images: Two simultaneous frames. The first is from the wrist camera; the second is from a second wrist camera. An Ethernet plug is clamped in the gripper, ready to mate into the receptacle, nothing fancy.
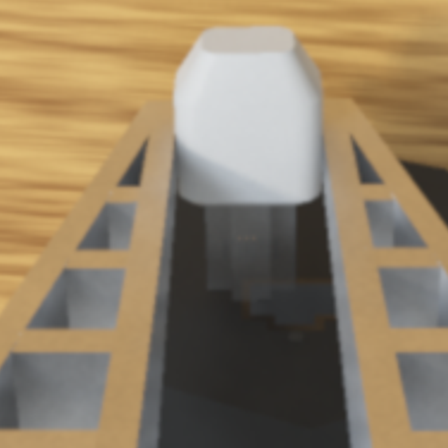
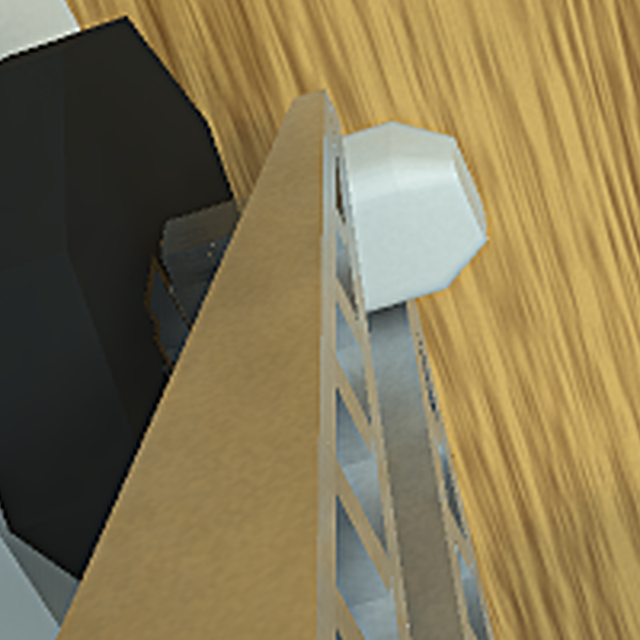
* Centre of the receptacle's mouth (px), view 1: (293, 299)
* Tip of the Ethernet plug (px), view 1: (251, 276)
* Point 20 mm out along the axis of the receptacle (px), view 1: (294, 171)
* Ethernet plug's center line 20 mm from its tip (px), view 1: (249, 146)
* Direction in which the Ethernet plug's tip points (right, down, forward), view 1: [0.04, 0.92, 0.40]
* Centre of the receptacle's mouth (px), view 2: (173, 324)
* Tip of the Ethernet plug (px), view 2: (181, 277)
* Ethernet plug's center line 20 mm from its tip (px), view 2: (343, 227)
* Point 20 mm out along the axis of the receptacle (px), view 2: (332, 275)
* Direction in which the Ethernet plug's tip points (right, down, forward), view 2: [-0.93, 0.32, 0.17]
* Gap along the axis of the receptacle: 4 mm
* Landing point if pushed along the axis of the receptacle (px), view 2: (153, 286)
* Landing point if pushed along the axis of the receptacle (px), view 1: (251, 298)
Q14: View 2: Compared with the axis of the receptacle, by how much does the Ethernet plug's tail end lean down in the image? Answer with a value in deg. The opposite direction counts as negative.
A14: 0
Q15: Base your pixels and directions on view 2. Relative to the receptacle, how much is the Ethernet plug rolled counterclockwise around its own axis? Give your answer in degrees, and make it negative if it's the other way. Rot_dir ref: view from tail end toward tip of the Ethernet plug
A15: 0
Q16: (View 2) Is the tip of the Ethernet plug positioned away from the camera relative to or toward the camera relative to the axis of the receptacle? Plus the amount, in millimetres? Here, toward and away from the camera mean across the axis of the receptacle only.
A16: Toward, 3 mm
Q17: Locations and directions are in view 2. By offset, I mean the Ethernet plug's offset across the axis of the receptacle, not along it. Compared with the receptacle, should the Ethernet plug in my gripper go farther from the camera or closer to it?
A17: It should go farther from the camera.
